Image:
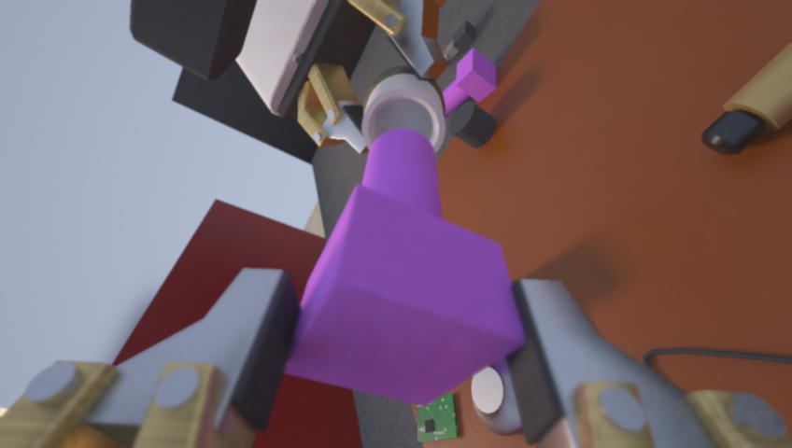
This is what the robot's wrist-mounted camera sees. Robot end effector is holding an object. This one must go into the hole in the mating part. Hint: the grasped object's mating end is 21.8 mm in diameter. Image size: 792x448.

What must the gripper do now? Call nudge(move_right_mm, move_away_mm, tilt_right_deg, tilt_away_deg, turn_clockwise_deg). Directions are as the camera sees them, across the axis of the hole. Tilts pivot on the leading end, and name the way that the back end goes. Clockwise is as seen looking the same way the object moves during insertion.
nudge(0.0, 0.0, 0, 0, 0)

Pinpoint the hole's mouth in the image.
(403, 131)

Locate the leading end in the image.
(401, 160)

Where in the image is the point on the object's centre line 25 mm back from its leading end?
(399, 207)

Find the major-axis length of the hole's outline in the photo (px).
60

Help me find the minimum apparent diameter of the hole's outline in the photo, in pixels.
57

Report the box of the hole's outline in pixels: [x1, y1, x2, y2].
[373, 100, 433, 157]

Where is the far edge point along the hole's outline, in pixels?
(402, 158)

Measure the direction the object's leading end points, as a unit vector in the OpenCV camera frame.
[0.04, -0.65, 0.76]

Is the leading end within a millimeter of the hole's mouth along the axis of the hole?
No

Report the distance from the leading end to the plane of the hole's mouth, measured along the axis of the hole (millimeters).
22

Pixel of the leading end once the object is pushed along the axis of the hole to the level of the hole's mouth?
(403, 131)
